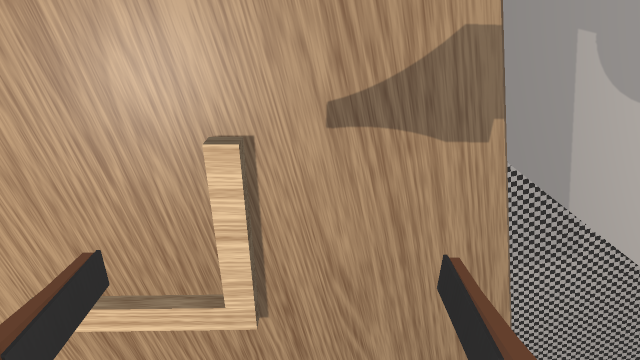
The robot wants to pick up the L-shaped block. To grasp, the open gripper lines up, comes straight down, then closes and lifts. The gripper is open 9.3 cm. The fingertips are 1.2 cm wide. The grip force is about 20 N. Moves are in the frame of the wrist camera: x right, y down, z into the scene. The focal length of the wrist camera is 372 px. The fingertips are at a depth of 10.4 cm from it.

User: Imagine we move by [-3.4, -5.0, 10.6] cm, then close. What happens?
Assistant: It's held firmly, and lifts cleanly.

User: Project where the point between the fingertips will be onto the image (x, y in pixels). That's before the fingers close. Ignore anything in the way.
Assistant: [236, 136]

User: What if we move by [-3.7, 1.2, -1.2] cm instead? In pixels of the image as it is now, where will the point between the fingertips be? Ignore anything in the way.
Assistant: [119, 330]

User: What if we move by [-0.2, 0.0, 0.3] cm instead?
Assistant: [269, 266]

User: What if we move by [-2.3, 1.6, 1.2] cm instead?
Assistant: [205, 311]
